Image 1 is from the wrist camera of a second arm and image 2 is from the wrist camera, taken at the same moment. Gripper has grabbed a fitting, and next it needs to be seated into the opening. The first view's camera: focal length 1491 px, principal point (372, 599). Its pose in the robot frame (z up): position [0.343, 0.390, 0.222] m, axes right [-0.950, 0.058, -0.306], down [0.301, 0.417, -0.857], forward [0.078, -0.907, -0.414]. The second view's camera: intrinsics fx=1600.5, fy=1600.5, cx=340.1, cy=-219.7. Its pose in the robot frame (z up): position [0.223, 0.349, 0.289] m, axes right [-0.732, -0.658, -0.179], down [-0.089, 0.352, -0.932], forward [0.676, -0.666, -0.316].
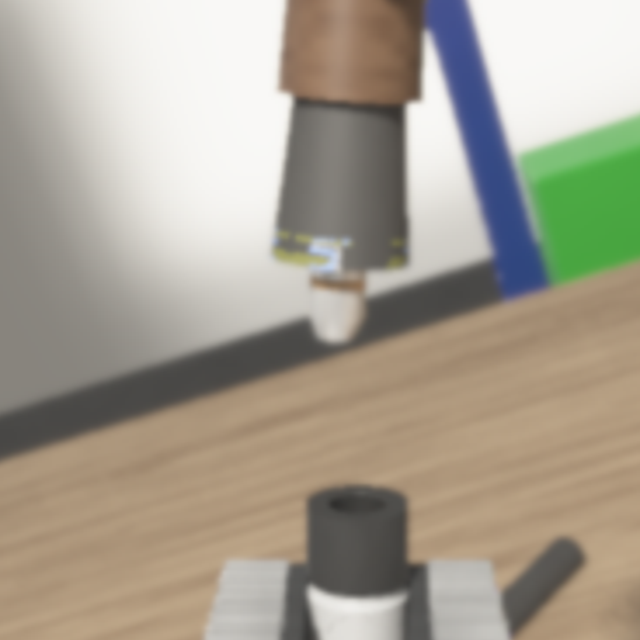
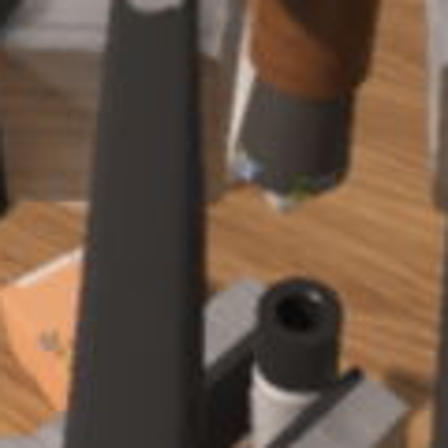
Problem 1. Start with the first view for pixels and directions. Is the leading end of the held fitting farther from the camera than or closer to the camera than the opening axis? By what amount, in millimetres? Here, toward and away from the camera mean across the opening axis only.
Closer, 2 mm

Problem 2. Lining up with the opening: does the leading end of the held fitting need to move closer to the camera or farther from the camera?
Farther

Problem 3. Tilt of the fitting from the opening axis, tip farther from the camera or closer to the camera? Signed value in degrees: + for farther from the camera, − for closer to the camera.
-4

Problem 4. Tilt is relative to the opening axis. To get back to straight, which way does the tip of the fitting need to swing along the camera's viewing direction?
Away from the camera

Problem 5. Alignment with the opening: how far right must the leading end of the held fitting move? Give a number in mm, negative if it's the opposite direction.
2

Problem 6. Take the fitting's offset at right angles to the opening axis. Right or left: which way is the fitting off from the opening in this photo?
It's off to the left.

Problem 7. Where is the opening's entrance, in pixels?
(357, 502)

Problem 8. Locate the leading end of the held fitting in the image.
(335, 337)

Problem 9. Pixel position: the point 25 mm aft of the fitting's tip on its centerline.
(351, 69)

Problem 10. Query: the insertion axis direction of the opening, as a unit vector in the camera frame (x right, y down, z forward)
[0.00, 0.91, 0.42]

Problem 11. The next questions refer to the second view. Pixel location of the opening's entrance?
(299, 311)

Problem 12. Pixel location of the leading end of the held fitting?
(283, 202)

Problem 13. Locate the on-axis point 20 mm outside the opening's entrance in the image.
(307, 192)

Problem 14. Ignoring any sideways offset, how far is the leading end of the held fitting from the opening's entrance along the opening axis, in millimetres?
18 mm

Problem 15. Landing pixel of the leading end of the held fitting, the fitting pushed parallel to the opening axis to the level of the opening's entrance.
(278, 308)

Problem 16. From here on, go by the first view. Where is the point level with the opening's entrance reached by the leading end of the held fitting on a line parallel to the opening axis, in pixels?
(337, 508)
